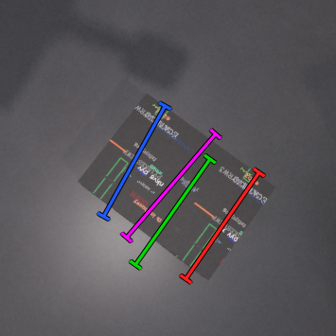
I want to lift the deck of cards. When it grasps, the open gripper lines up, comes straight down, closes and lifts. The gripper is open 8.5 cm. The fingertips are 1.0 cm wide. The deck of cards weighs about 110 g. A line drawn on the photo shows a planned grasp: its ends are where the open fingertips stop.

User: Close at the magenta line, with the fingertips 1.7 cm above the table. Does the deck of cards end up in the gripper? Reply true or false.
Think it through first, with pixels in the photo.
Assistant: Open fingertips: [126, 237] and [215, 133]
Way in: clear.
The fingers overlap it by 0.3 cm from their tips.
Width at the pads: 6.9 cm
Once gripped, the pads press on it head-on.
Weight: about 110 g
Center of mass: [174, 186], 0.2 cm horizontally from the middle of where it's gripped
The pads can hold that.
Answer: true
